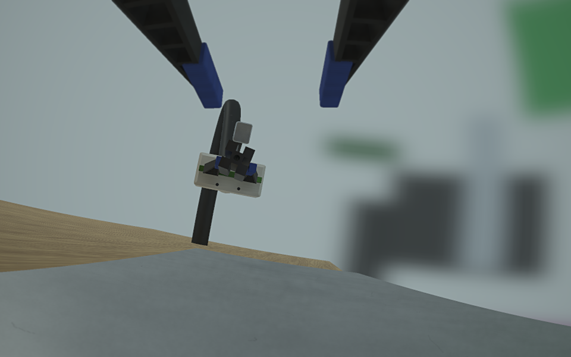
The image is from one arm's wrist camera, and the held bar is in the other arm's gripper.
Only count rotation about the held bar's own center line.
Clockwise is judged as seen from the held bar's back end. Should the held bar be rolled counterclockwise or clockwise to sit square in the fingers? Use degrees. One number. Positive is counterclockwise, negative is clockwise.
-11
